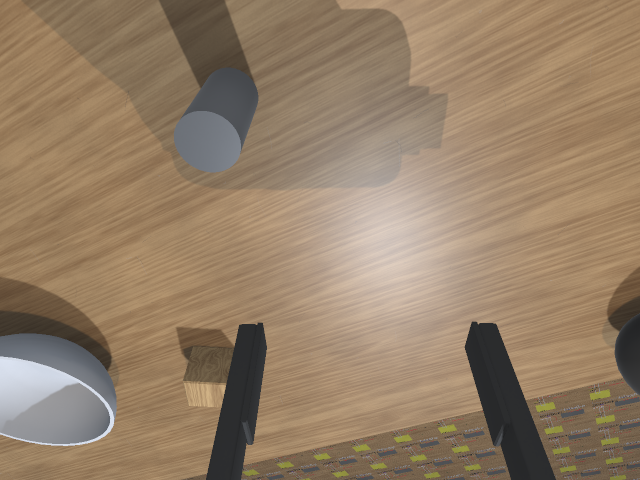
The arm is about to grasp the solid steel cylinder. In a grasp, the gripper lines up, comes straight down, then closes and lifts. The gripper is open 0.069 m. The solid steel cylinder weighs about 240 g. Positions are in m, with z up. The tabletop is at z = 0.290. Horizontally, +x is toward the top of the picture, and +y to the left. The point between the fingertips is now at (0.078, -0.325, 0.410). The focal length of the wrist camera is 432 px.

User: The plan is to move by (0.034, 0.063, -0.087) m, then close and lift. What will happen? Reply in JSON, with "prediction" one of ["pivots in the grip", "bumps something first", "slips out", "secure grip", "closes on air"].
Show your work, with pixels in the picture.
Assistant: Open fingertips: (144, 132) and (295, 129)
Their height above the table: 0.033 m
Way in: clear.
The fingers overlap it by 0.021 m from their tips.
Width at the pads: 0.026 m
Once gripped, the pads press on it head-on.
Weight: about 240 g
Center of mass: (220, 116), 0.004 m horizontally from the middle of where it's gripped
The pads can hold that.
Answer: {"prediction": "secure grip"}

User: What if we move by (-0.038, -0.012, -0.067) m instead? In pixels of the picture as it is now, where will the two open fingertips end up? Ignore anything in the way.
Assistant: (308, 280) and (442, 279)

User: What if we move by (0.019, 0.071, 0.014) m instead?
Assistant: (14, 326) and (246, 325)

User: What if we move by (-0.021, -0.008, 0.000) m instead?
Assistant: (290, 371) and (476, 371)

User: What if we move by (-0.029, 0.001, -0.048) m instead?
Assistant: (279, 294) and (426, 293)
